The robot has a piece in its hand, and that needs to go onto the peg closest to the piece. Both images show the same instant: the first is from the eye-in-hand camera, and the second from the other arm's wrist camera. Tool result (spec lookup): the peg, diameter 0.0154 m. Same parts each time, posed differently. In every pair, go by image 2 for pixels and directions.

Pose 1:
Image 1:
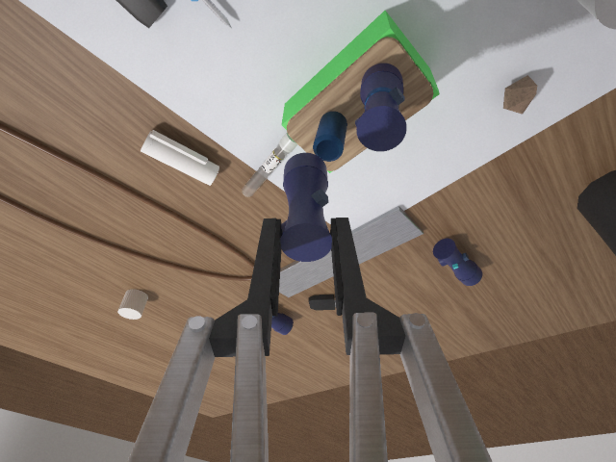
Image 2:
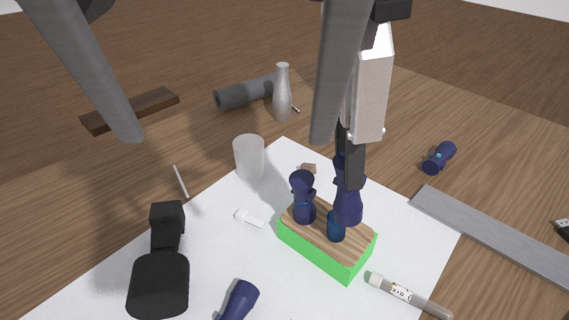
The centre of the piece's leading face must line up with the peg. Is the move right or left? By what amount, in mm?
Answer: 8.0 mm left
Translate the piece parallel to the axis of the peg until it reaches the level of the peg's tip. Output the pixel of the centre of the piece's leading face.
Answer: (346, 224)

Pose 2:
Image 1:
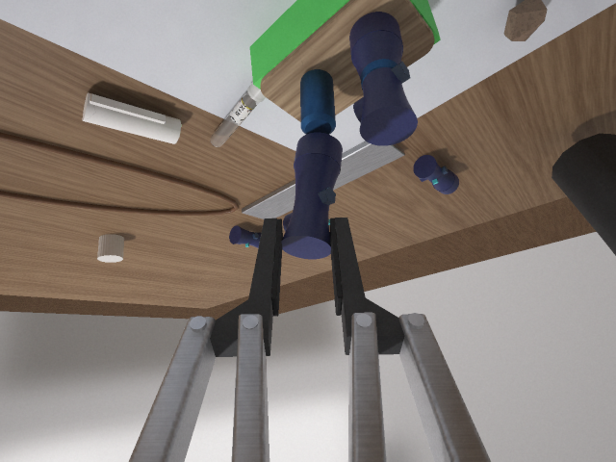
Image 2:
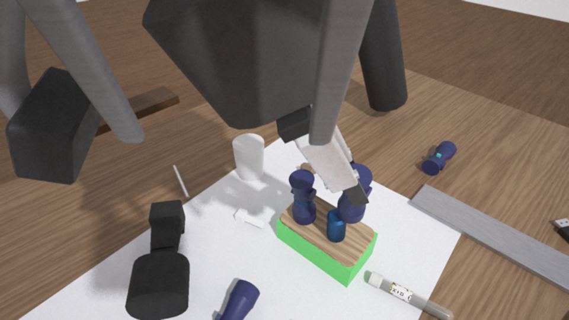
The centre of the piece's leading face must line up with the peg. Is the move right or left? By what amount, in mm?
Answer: 10.0 mm left
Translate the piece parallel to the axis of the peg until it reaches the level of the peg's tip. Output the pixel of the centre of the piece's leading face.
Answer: (350, 212)
